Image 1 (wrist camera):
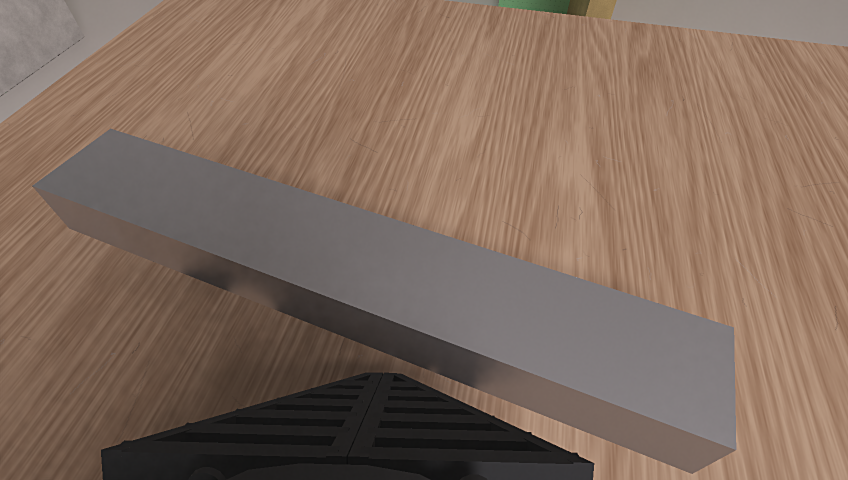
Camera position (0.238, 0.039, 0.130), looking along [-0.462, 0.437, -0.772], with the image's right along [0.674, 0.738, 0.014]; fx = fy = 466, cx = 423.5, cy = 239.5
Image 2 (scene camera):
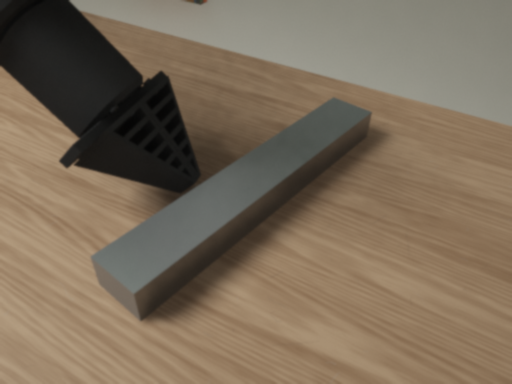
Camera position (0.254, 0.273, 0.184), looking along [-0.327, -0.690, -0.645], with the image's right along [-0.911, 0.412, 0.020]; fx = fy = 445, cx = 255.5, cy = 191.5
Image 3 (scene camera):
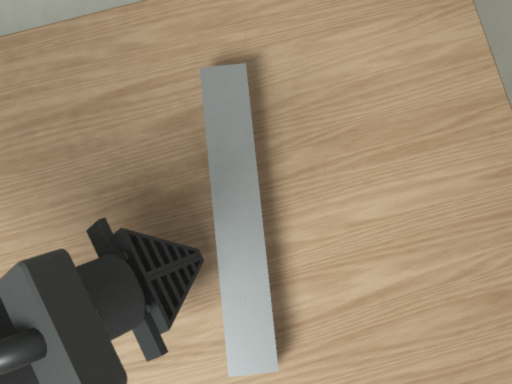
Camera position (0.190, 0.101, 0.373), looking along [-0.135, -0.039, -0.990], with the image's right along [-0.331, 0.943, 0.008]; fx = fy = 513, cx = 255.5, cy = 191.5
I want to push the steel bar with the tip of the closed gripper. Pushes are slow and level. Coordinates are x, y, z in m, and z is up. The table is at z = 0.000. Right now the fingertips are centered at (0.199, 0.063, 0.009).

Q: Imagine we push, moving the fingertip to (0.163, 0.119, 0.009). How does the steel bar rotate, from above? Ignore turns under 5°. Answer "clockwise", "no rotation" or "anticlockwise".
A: anticlockwise

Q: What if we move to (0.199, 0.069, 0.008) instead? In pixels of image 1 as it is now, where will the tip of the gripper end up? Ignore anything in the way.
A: (402, 385)

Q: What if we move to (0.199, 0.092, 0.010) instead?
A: (461, 331)
